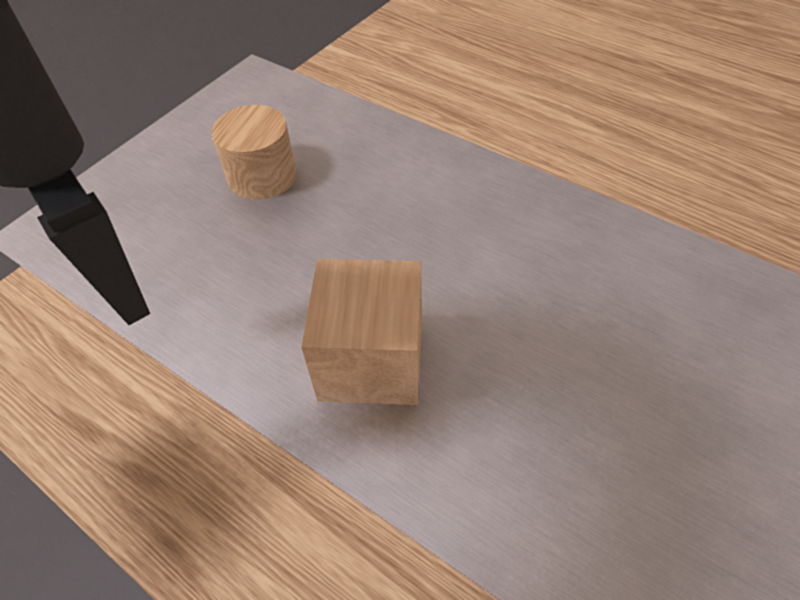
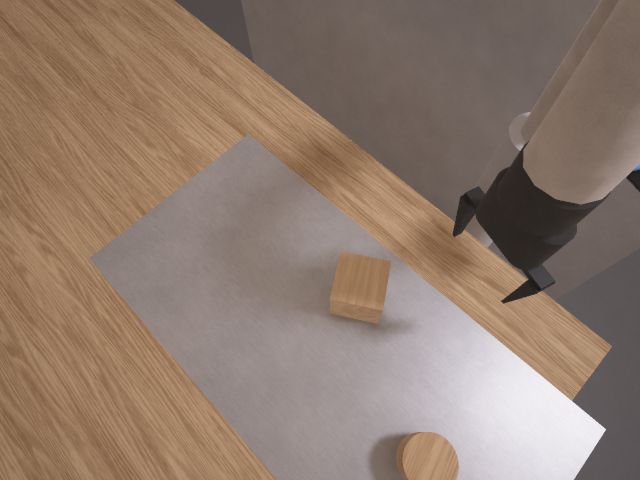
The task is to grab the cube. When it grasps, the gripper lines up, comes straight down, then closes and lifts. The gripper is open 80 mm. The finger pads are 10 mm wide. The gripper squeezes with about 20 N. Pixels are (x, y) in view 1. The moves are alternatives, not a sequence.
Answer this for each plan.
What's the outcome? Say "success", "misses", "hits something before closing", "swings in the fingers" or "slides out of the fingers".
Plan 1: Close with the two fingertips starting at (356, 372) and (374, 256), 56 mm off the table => success
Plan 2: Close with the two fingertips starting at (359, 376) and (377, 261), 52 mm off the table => success
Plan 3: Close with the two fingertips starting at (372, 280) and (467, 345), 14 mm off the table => slides out of the fingers
